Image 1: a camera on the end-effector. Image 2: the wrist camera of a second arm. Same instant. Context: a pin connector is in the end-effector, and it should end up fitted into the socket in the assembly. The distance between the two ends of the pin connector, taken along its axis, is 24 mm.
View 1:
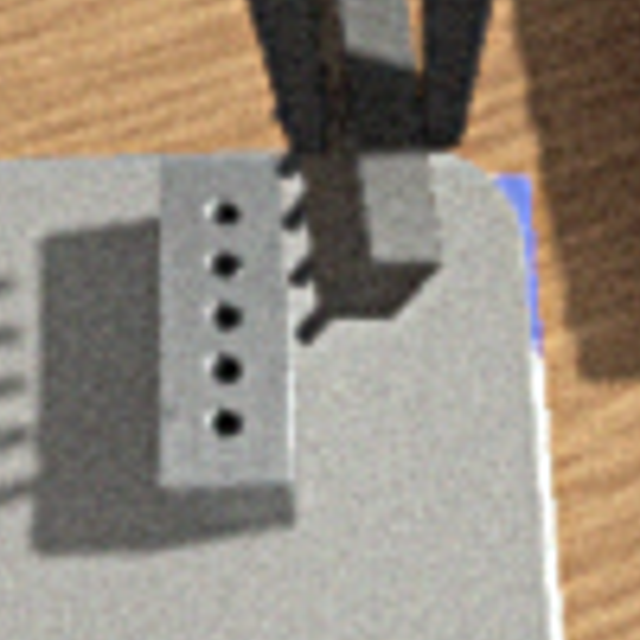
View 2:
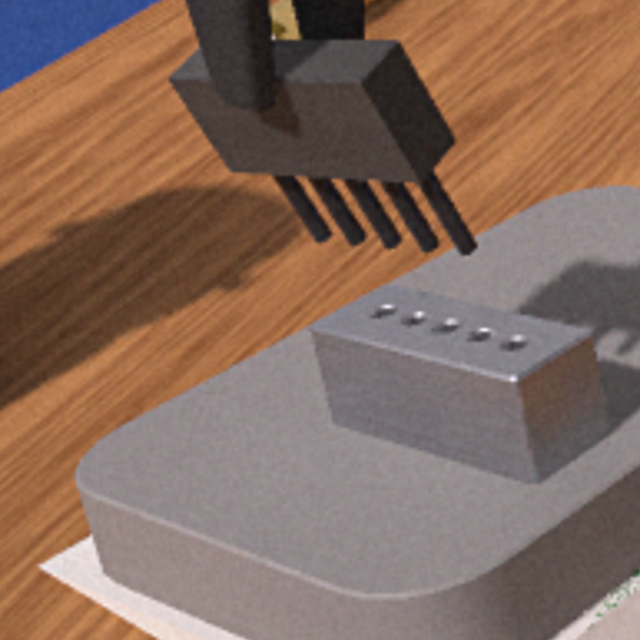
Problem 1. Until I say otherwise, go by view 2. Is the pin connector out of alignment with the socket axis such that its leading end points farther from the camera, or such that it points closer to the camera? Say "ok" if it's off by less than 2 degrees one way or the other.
Farther
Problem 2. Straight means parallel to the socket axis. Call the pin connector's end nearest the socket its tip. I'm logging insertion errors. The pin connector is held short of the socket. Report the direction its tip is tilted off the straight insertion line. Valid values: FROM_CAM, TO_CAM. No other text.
FROM_CAM
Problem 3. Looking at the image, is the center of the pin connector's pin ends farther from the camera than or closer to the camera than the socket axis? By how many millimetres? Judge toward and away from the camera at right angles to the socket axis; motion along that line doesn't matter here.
6 mm closer
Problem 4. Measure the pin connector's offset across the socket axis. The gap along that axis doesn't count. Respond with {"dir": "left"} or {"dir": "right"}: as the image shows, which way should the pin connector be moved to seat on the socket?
{"dir": "right"}
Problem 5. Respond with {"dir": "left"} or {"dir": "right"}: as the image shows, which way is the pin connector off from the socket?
{"dir": "left"}
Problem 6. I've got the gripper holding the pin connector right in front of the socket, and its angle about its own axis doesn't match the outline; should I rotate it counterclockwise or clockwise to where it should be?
Rotate it 5° clockwise.
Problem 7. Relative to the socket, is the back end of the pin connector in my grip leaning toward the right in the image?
No
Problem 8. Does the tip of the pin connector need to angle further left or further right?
Further left
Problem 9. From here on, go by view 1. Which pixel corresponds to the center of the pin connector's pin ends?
(292, 222)
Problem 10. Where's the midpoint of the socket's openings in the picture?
(225, 314)
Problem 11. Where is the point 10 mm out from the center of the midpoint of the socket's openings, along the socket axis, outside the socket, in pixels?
(218, 269)
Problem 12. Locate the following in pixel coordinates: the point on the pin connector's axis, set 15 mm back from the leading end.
(350, 150)
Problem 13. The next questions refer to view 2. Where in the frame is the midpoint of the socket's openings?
(446, 326)
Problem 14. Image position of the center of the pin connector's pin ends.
(394, 242)
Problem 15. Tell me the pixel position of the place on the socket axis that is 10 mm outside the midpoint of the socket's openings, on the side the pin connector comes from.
(428, 240)
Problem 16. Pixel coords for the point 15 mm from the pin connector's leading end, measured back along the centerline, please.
(322, 128)
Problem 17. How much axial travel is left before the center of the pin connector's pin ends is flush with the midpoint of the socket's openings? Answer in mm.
13 mm
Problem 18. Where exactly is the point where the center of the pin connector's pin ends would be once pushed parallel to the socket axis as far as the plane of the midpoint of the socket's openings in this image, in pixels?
(419, 358)
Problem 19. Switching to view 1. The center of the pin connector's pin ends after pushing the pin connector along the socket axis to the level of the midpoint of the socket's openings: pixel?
(297, 283)
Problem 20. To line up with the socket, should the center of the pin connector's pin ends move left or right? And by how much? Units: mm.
7 mm left
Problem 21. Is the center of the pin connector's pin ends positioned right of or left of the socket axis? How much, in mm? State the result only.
7 mm right
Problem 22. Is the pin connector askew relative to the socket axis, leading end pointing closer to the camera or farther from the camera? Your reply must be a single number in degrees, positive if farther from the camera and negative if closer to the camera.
3
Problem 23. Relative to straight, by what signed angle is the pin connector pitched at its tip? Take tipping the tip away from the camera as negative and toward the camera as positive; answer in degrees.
-3°
